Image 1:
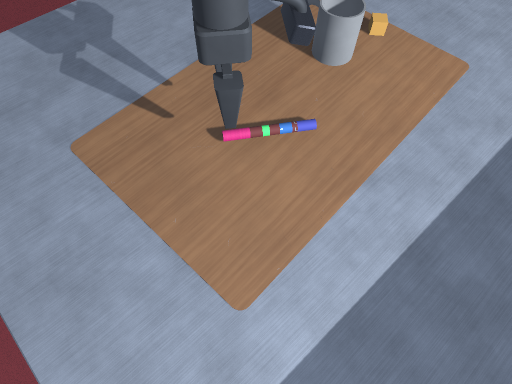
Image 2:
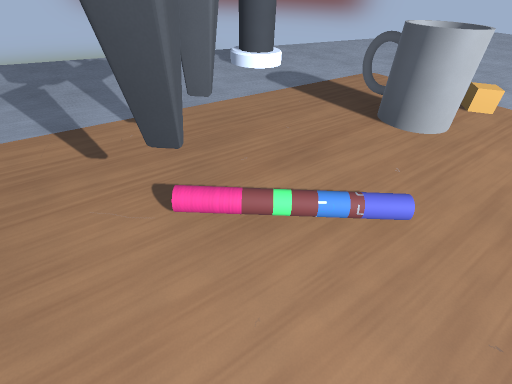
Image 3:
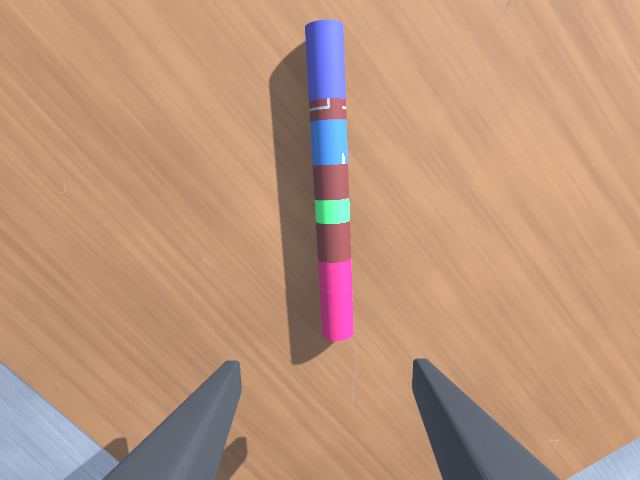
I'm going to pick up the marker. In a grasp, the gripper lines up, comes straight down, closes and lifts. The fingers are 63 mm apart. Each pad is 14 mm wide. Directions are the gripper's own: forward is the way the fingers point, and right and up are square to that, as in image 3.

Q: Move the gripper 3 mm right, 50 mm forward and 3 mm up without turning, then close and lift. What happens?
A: It's held firmly, and lifts cleanly.
